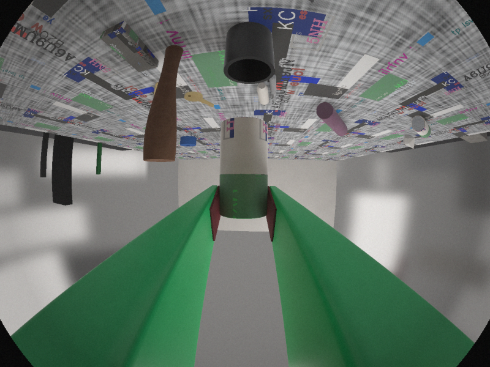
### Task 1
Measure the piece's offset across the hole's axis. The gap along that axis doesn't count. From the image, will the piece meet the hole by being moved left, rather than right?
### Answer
No
